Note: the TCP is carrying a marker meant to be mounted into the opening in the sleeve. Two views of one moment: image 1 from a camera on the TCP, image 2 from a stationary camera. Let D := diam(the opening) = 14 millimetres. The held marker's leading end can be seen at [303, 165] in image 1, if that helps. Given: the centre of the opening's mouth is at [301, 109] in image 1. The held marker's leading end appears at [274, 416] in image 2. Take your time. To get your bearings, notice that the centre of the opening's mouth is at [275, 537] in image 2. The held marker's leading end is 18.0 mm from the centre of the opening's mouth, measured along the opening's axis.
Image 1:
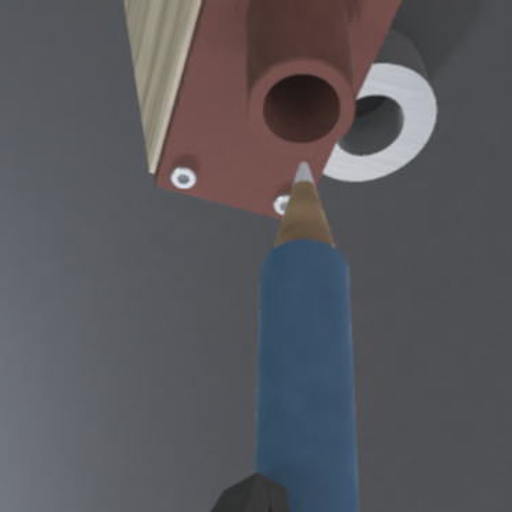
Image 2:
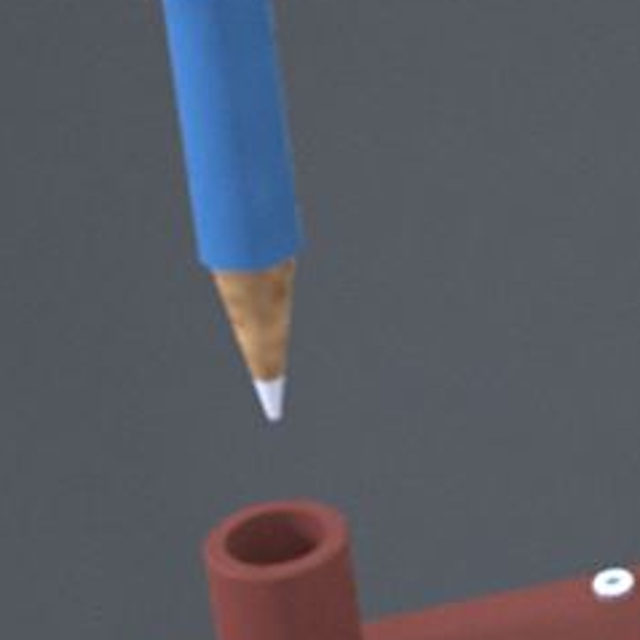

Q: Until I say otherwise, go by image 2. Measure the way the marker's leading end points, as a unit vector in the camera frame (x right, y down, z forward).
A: [0.05, 0.92, 0.40]
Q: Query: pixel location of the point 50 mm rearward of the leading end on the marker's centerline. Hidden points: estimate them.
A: [228, 81]
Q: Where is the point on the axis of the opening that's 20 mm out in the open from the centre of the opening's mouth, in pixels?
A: [256, 412]
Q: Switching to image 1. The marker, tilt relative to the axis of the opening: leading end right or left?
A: right
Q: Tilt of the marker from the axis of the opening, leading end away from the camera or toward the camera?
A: away
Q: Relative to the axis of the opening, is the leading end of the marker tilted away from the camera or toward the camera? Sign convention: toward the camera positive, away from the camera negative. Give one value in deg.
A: -1.9
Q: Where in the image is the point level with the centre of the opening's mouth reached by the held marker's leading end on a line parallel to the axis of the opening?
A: [299, 96]
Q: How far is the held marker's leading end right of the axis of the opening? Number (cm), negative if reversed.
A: 0.0
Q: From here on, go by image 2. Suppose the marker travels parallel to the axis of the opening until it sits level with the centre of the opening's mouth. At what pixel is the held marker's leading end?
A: [291, 529]
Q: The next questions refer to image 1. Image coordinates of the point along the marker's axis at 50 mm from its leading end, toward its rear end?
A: [305, 400]
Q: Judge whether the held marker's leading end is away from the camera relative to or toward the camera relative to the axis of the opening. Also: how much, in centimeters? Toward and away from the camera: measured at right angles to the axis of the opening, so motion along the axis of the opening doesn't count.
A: toward, 0.3 cm
